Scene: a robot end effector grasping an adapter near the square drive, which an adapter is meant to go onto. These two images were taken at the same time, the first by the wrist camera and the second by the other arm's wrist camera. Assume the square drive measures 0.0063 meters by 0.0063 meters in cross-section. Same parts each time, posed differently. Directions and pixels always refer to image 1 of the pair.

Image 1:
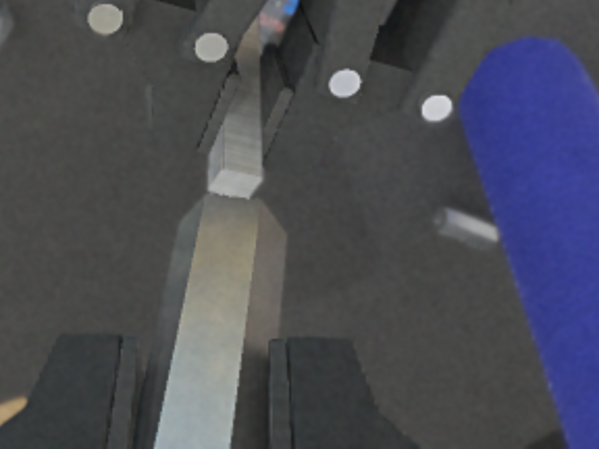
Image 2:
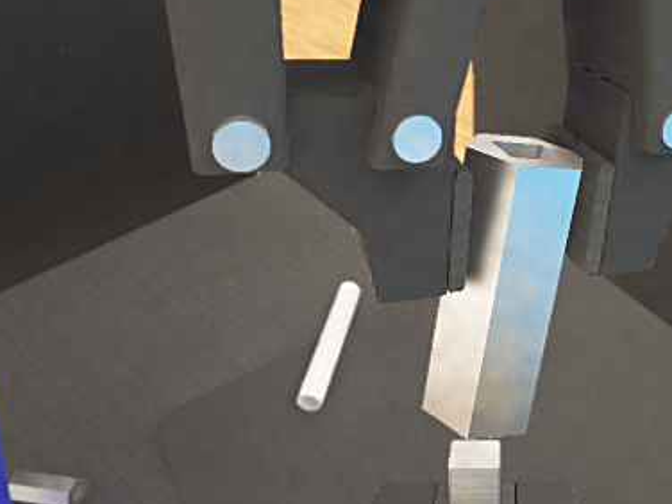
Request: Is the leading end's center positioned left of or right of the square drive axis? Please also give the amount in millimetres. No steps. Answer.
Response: 0 mm
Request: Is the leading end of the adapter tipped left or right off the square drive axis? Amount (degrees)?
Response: right, 7°
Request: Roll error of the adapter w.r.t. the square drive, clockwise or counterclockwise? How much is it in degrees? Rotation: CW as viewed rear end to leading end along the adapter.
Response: counterclockwise, 22°
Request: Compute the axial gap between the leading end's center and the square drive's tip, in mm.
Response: 7 mm

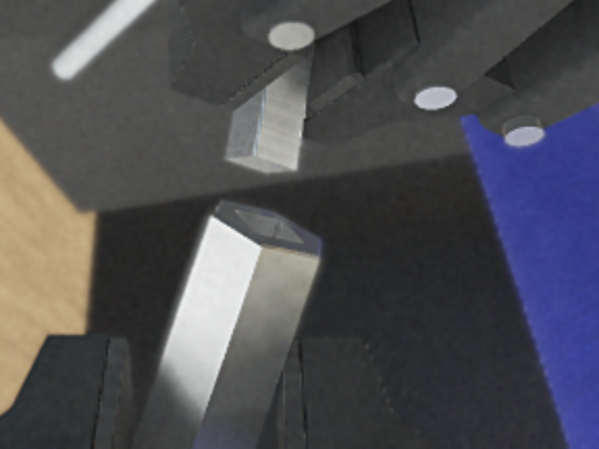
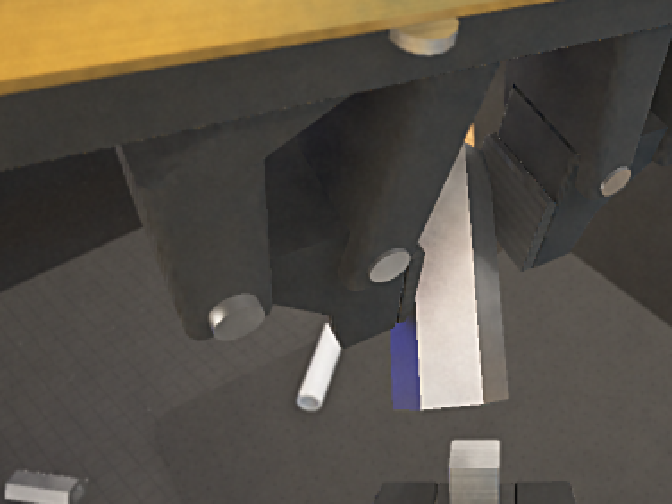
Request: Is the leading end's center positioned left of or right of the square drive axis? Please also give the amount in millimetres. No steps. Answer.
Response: right, 2 mm
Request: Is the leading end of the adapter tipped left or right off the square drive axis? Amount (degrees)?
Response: right, 10°
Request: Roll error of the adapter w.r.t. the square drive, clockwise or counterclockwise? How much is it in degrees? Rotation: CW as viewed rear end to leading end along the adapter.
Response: counterclockwise, 6°
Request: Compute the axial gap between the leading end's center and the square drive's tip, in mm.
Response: 6 mm

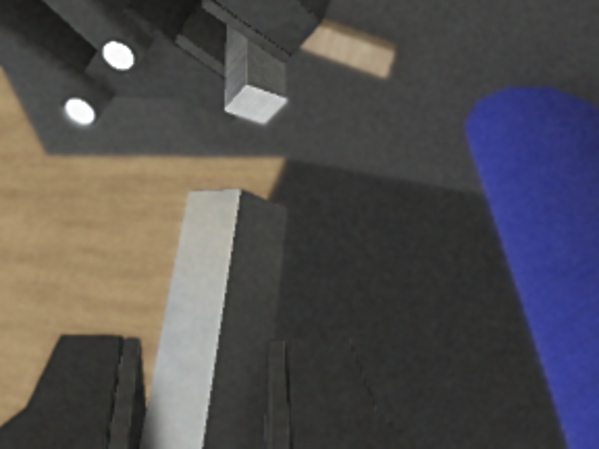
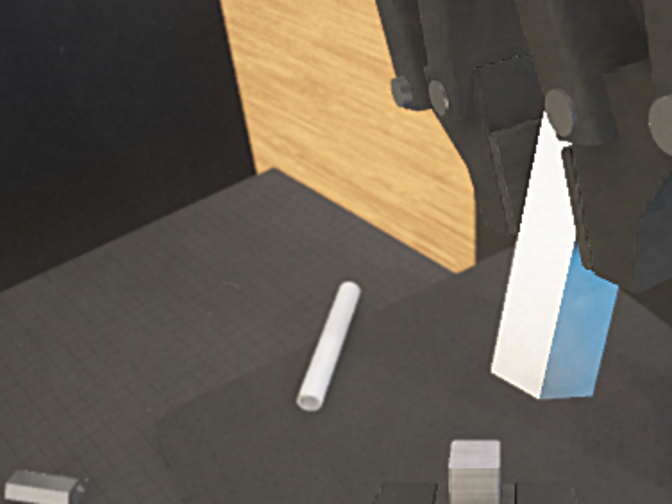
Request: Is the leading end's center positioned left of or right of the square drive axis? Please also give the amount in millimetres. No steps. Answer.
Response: left, 3 mm
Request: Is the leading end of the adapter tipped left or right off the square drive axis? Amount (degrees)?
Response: right, 8°
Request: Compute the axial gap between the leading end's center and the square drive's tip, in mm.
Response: 10 mm

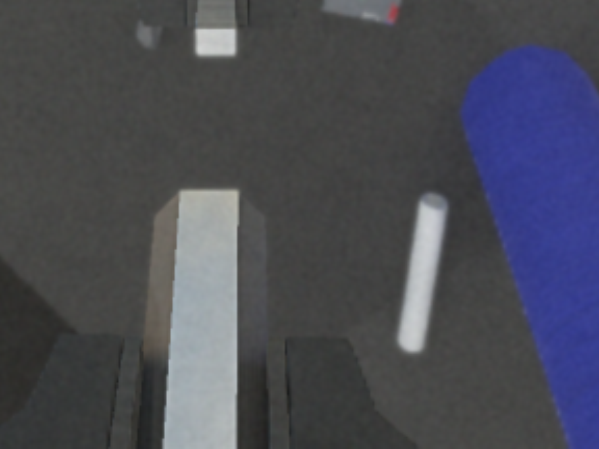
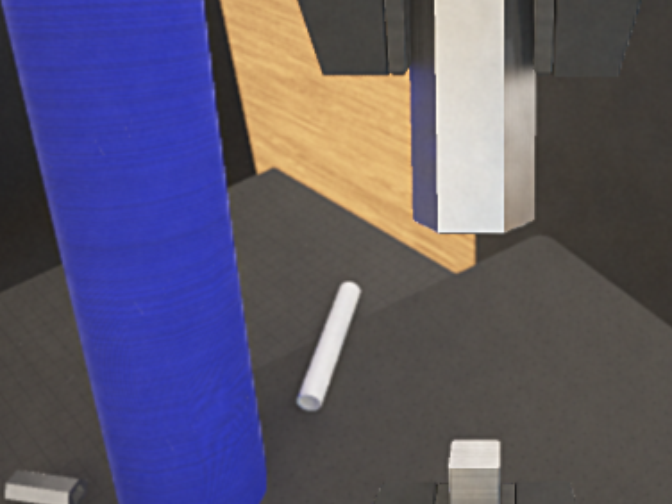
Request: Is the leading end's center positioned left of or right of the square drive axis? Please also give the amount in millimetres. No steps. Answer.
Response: 0 mm
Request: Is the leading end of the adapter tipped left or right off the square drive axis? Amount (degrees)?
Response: 0°
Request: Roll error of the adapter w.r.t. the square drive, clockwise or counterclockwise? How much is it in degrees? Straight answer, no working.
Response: 0°
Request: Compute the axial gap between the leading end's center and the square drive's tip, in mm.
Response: 31 mm

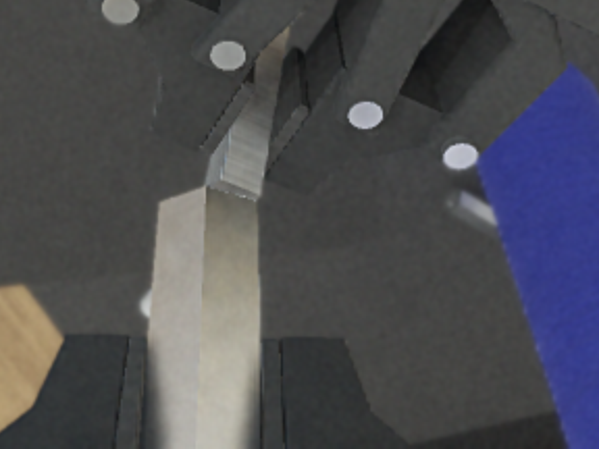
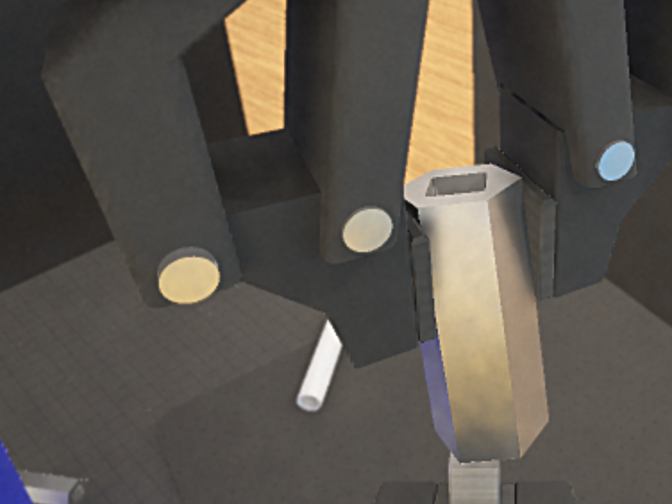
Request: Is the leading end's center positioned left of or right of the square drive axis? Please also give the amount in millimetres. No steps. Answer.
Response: left, 2 mm
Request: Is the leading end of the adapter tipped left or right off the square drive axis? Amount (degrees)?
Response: left, 9°
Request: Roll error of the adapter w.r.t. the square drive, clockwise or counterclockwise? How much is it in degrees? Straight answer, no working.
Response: clockwise, 1°
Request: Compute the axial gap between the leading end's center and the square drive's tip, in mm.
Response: 3 mm

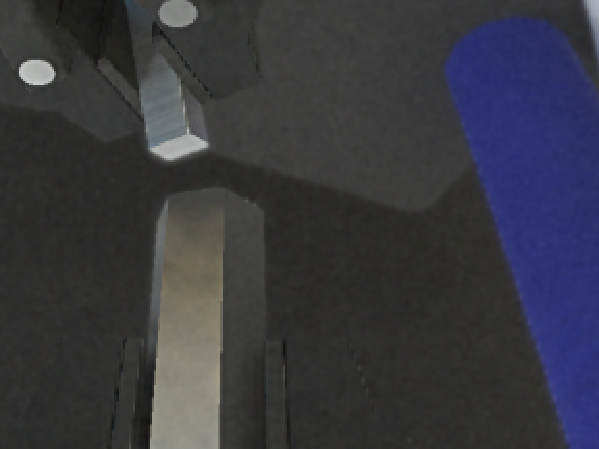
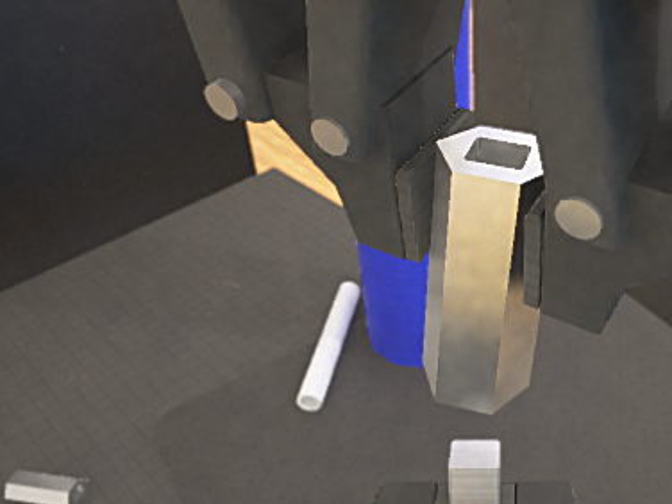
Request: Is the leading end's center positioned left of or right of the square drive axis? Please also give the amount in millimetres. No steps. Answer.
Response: right, 2 mm
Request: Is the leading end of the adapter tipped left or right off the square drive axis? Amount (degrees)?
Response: right, 12°
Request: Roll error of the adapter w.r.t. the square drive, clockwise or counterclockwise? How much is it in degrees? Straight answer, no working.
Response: clockwise, 11°
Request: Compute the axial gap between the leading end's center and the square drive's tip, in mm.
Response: 8 mm
